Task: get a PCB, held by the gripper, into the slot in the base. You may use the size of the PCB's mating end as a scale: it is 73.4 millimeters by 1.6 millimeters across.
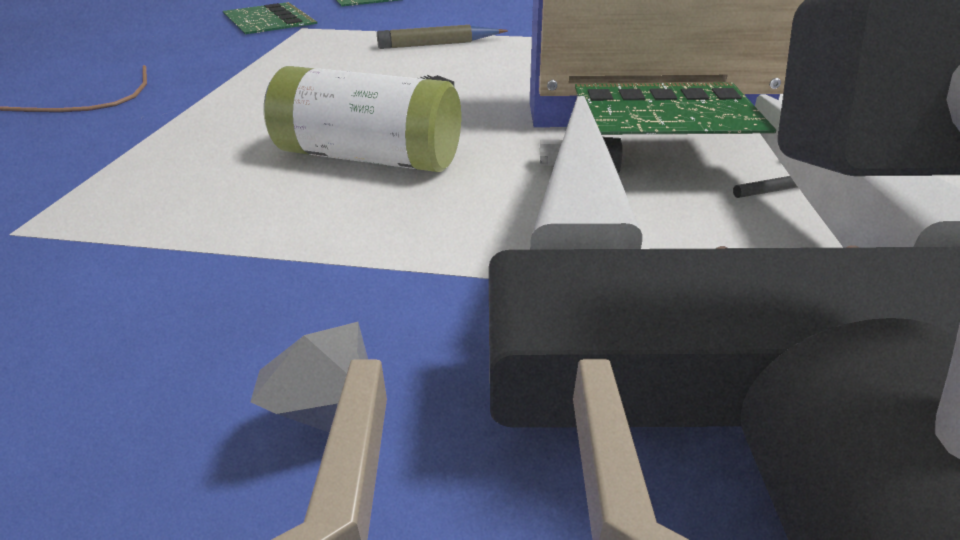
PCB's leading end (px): (653, 84)
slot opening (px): (647, 79)
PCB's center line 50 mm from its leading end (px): (680, 127)
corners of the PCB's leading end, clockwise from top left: (578, 83), (729, 82), (728, 85), (577, 87)
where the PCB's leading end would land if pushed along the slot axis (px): (649, 78)
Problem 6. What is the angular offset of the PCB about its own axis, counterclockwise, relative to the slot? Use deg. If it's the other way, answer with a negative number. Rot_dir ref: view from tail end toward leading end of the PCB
0.0
